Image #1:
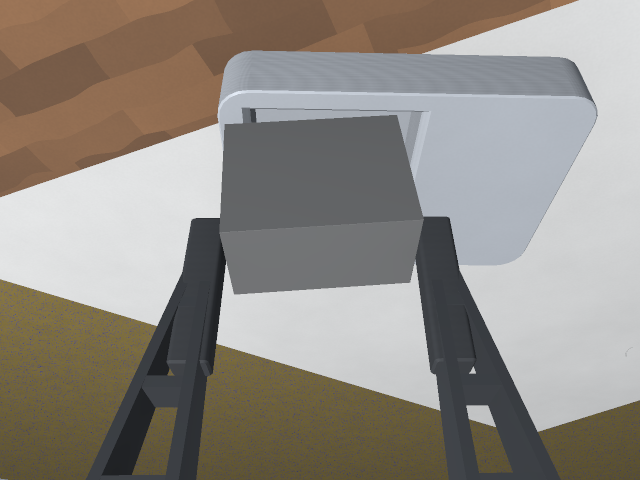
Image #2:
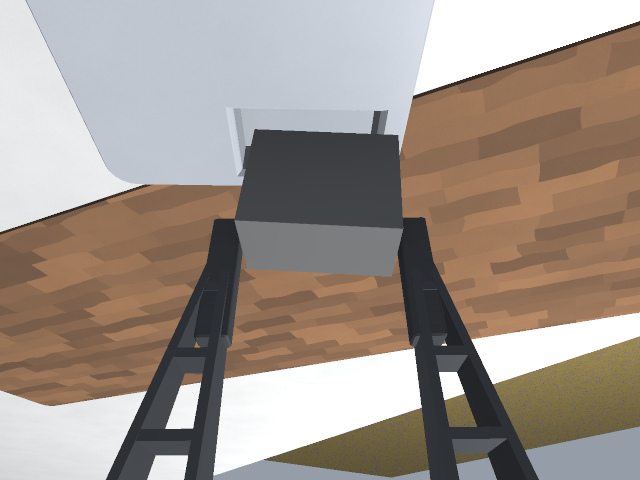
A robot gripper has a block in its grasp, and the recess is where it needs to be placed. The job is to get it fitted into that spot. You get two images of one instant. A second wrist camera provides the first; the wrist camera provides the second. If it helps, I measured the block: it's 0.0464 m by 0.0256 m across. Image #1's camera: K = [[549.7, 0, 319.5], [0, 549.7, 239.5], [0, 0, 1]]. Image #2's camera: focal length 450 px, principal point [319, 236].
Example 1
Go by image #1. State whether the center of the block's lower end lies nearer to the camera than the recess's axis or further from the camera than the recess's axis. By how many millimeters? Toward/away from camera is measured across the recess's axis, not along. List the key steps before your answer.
Image #1: leading end at [312, 154], recess at [334, 150]
Image #2: leading end at [325, 160], recess at [307, 145]
Let g be the gap along the axis, d the offset away from image #1's camera, and s the offset to the right in image #1
s ≈ -6.4 mm
In image #1 it looks 0.9 mm out along the axis: 0.69 g + 0.72 d + 0.02 s = 0.9
In image #2 it looks 4.8 mm out along the axis: 0.66 g - 0.75 d + 0.04 s = 4.8
Solving: g = 4.4 mm, d = -2.8 mm
So: Nearer, 2.8 mm
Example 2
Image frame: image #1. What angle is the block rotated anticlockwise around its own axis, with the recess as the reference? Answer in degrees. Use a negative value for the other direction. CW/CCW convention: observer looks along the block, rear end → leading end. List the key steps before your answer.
Across its leading end, its midline runs from [230, 159] to [392, 150]
Matched to the recess, that would run from [230, 157] to [392, 152]
So it's rolled about 2° anticlockwise
So: 2
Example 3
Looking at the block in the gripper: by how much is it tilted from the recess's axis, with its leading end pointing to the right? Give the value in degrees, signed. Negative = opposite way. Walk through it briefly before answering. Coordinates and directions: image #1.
Leading end at [312, 154]
30 mm back along its center line: [320, 236]
If it were straight, that would be at [311, 238]
The difference has a component of 8.5 px to the right
At about 3.95 px/mm, that's 8.5 / 3.95 = 2.2 mm
Its rear end leans asin(2.2 / 30) = 4° that way, so its leading end points to the left
So: -4
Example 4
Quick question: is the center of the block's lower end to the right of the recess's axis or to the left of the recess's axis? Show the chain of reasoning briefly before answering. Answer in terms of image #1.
Leading end at [312, 154], recess at [334, 150]
Gap along the axis ≈ 4.4 mm
Pushed straight in, it lands at [312, 144]
Its miss has a component of 21.8 px to the left
Scale that way ≈ 3.41 px/mm
Offset = 21.8 / 3.41 = 6.4 mm
So: Left
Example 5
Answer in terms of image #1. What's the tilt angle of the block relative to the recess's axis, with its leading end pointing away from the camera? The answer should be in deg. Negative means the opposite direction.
1
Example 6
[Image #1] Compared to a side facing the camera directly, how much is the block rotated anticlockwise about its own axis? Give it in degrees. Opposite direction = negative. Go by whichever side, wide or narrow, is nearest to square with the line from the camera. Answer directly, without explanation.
-3
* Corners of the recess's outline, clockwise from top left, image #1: [249, 113], [422, 116], [407, 183], [256, 181]
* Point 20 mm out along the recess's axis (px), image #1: [335, 202]
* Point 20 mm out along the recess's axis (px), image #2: [306, 188]
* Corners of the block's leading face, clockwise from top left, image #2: [254, 128], [398, 134], [388, 188], [263, 182]
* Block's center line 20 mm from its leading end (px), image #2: [322, 205]
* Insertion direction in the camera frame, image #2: [0.00, -0.80, 0.60]
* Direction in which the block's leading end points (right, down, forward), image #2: [0.07, -0.81, 0.58]
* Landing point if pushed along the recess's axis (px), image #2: [325, 151]
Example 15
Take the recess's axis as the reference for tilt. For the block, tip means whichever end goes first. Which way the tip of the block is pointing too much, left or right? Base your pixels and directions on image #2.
It points too much to the right.
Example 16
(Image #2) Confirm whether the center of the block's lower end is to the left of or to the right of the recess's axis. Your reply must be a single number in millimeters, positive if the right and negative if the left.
6.5
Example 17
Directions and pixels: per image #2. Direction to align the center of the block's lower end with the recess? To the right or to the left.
Left
